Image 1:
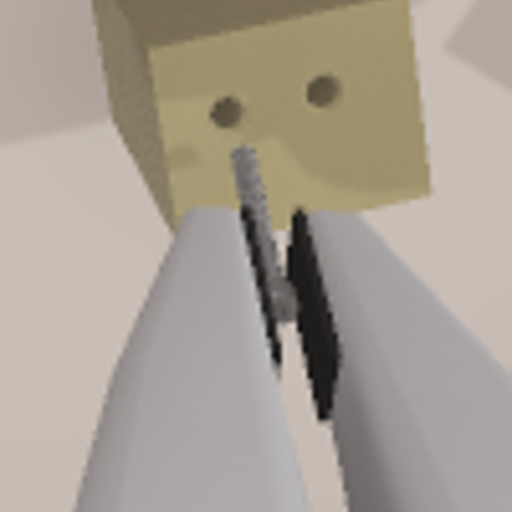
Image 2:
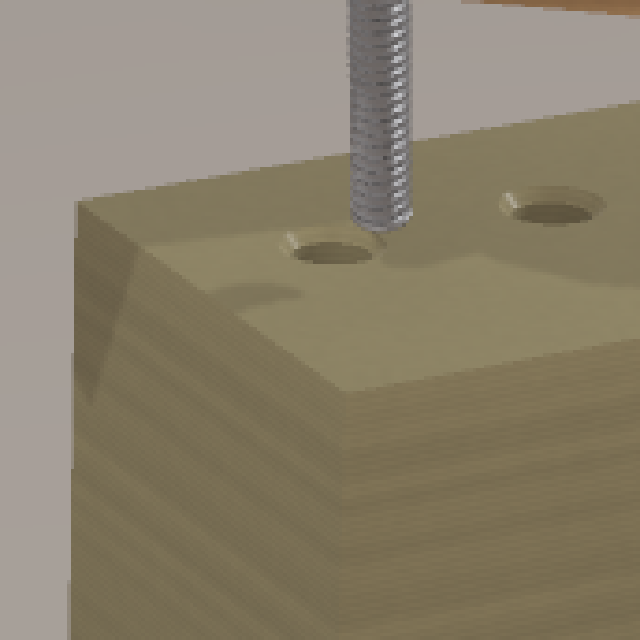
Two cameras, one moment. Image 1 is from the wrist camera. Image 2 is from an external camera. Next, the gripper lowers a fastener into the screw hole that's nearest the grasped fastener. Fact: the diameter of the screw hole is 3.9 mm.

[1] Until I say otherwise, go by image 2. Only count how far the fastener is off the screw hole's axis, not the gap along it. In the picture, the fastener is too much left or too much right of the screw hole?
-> Too much right

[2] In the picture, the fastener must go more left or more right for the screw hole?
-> More left

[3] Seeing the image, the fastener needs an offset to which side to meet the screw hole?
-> The left

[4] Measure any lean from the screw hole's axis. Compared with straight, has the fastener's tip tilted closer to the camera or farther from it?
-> Farther from the camera.

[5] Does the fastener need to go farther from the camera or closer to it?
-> Farther from the camera, by 3 mm.

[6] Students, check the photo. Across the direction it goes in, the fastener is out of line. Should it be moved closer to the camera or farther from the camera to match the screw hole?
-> Farther

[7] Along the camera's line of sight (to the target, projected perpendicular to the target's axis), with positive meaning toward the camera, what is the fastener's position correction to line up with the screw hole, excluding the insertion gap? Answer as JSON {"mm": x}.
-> {"mm": -3}

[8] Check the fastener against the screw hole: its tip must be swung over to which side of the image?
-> Left
